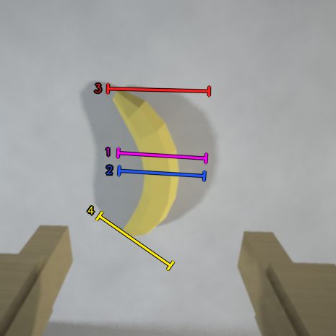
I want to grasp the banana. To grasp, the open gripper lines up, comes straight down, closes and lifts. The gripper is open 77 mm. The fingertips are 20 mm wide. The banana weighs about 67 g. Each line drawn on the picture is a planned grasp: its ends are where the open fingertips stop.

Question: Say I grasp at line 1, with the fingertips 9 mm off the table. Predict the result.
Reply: It's held firmly, and lifts cleanly.
